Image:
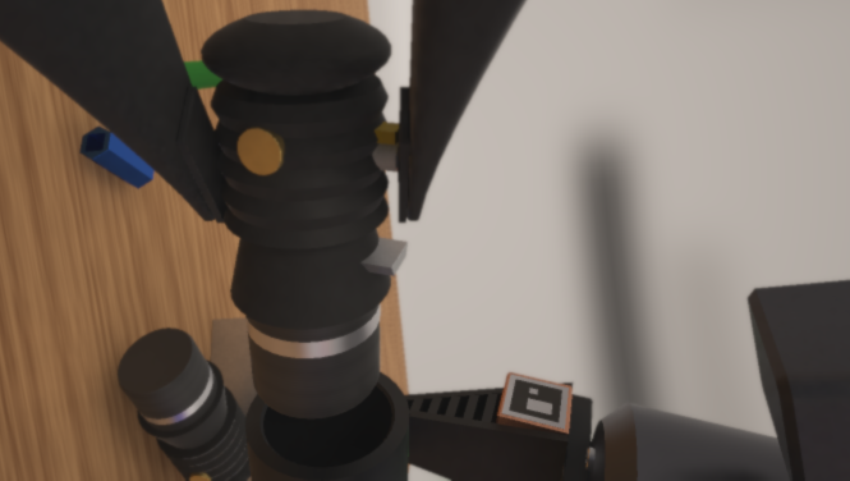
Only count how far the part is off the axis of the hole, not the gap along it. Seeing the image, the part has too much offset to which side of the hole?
The left
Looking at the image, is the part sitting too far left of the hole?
Yes
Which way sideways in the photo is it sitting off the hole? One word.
left
